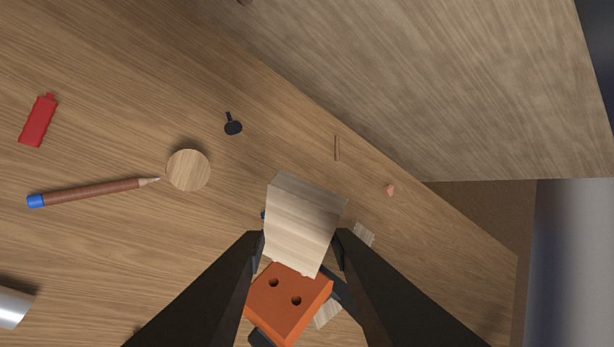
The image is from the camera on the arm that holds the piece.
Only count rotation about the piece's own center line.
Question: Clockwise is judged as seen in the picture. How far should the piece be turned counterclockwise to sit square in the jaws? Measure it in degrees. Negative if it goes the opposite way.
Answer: 26
